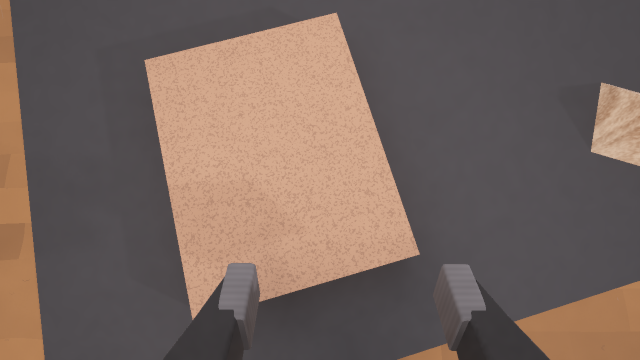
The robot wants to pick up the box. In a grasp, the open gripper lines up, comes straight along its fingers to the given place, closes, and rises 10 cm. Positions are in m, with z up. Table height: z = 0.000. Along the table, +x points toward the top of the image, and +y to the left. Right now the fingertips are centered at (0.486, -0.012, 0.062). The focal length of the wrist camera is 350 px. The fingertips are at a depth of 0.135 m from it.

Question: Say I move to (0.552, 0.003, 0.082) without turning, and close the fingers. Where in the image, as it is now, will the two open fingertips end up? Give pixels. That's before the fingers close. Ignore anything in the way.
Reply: (215, 98) and (399, 98)

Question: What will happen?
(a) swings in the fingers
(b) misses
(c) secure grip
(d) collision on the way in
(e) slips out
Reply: b
